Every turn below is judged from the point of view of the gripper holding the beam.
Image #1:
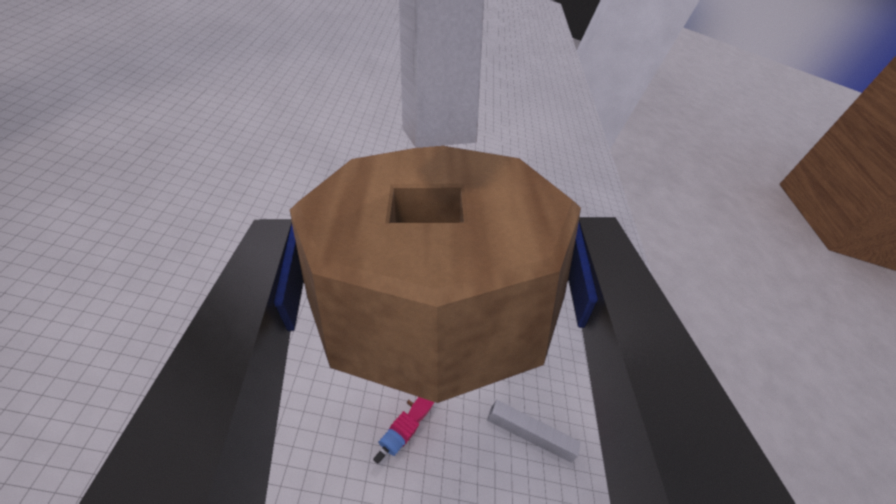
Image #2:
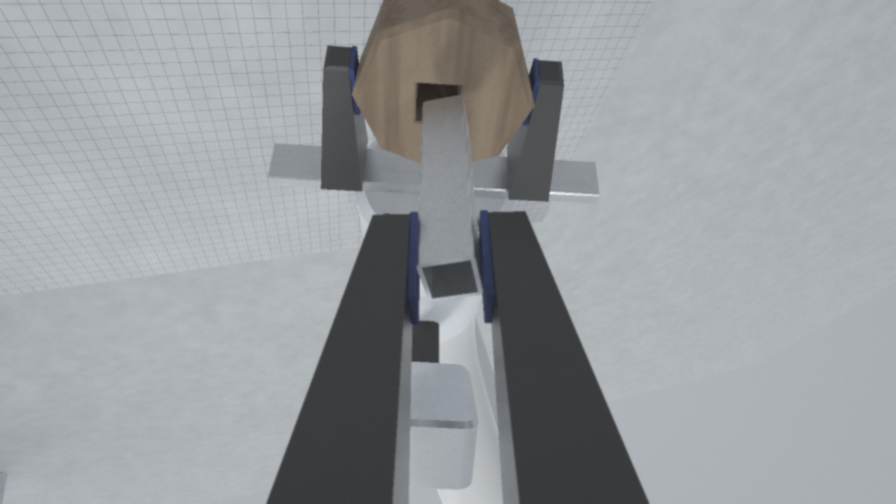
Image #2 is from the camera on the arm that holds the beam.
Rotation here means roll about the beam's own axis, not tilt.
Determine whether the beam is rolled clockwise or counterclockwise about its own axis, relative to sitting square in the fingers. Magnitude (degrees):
Counterclockwise, 10.0°
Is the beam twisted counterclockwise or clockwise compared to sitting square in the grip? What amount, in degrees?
Counterclockwise, 10.0°
